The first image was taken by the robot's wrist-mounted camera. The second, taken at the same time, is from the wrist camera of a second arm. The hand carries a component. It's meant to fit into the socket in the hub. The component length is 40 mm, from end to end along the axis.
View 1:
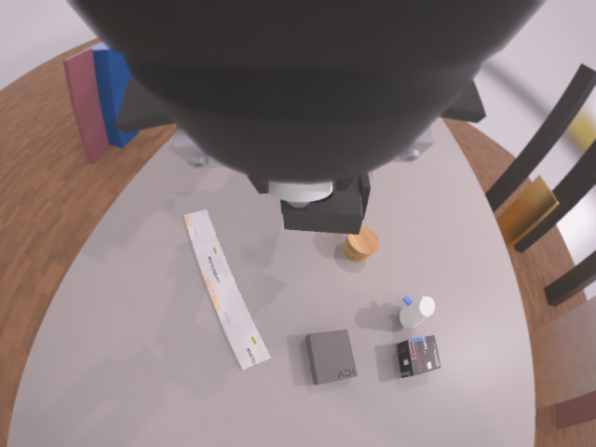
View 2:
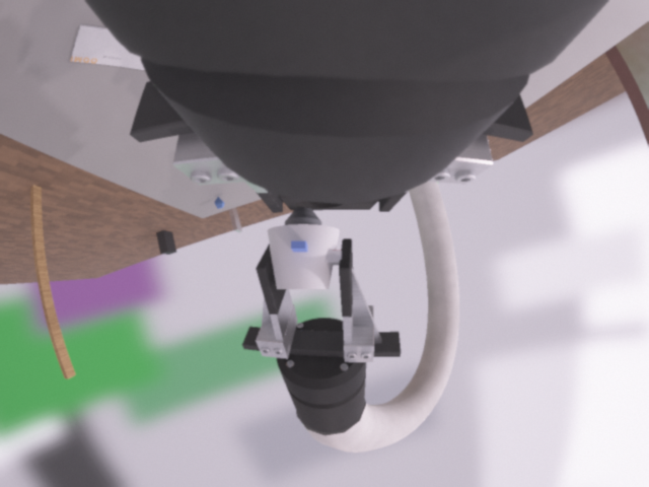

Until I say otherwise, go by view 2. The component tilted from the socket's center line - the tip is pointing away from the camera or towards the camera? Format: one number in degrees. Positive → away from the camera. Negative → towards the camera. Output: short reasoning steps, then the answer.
If it were straight, the component would be seen about 81° from end-on
It's seen about 73° from end-on
Its back end leans 81 - 73 = 8° towards the camera, so its tip points away from the camera
=> 8
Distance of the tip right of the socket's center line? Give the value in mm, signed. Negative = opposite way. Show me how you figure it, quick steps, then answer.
Tip at (303, 210), socket at (319, 204)
Gap along the axis ≈ 0.8 mm
Pushed straight in, it lands at (303, 208)
Its miss has a component of 16.1 px left
Scale that way ≈ 2.03 px/mm
Offset = 16.1 / 2.03 = 7.9 mm
=> -7.9
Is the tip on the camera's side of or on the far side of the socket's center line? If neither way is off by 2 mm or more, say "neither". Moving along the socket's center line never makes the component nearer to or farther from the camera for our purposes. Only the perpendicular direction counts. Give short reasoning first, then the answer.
View 2: tip at (303, 210), socket at (319, 204)
View 1: tip at (298, 202), socket at (315, 190)
Let g be the gap along the axis, d the offset away from view 2's camera, and s the offset to the right in view 2
s ≈ -7.9 mm
In view 2 it looks 3.1 mm out along the axis: 0.98 g + 0.19 d + 0.01 s = 3.1
In view 1 it looks -7.5 mm out along the axis: 0.74 g - 0.67 d - 0.07 s = -7.5
Solving: g = 0.8 mm, d = 12.9 mm
=> far side
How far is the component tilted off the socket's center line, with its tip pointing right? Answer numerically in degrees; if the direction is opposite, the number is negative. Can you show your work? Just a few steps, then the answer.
Tip at (303, 210)
30 mm back along its center line: (302, 268)
If it were straight, that would be at (303, 268)
The difference has a component of 0.5 px left
At about 1.99 px/mm, that's 0.5 / 1.99 = 0.3 mm
Its back end leans asin(0.3 / 30) = 1° that way, so its tip points right
=> 1
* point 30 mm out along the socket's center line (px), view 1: (316, 147)
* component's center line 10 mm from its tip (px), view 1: (298, 188)
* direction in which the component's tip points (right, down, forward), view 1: [0.01, 0.74, 0.67]
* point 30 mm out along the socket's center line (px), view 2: (319, 268)
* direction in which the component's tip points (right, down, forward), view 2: [-0.01, -0.98, 0.18]
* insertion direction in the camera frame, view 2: [-0.01, -1.00, 0.04]
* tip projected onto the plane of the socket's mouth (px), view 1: (298, 203)
